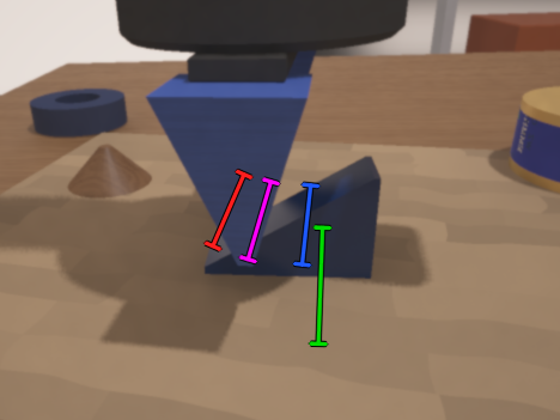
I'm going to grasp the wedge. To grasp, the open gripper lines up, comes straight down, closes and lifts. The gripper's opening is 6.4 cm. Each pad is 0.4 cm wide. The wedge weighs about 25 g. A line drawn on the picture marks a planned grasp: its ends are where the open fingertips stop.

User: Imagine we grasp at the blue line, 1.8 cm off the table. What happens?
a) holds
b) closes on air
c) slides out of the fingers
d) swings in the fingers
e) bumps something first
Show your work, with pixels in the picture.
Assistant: Open fingertips: [302, 264] and [310, 185]
Way in: clear.
The fingers overlap it by 0.9 cm from their tips.
Width at the pads: 2.2 cm
Once gripped, the pads press on it about 5° from head-on.
Weight: about 25 g
Center of mass: [310, 230], 0.1 cm horizontally from the middle of where it's gripped
The pads can hold that.
Answer: a
